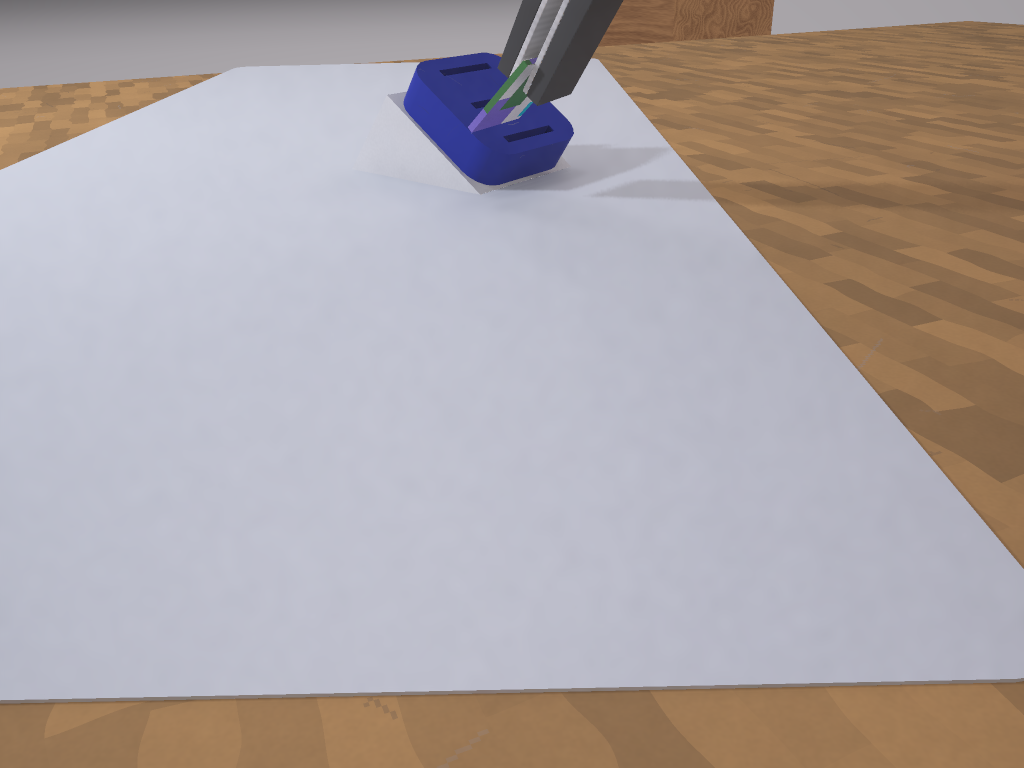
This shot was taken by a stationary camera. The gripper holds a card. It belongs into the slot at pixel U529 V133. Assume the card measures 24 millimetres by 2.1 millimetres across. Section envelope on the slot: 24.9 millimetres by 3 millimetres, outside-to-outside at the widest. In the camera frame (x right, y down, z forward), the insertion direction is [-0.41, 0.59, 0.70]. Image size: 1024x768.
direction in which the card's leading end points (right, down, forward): [-0.54, 0.39, 0.74]
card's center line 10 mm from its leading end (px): (510, 103)
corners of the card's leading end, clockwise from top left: (467, 127), (515, 113), (518, 118), (471, 133)
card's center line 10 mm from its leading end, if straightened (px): (506, 97)

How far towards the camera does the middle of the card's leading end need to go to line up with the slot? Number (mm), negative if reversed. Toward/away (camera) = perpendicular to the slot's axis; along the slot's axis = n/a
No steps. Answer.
-17.3

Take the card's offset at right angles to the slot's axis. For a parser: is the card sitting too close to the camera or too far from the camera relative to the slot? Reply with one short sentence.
It is too close to the camera.

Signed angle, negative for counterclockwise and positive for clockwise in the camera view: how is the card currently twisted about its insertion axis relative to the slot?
-2.4°

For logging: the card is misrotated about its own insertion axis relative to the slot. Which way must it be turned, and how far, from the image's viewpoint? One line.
clockwise 2.4 degrees
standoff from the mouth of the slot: 7.1 mm

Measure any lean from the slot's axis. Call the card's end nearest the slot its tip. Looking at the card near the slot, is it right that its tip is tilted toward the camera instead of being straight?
No

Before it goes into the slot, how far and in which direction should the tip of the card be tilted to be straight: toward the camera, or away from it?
7.5° toward the camera
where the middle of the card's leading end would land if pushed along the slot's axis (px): (485, 140)
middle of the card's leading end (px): (493, 123)

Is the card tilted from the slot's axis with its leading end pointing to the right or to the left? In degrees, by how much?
11.8° left

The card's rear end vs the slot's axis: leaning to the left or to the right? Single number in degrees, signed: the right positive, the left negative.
11.8

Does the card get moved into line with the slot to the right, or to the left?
right
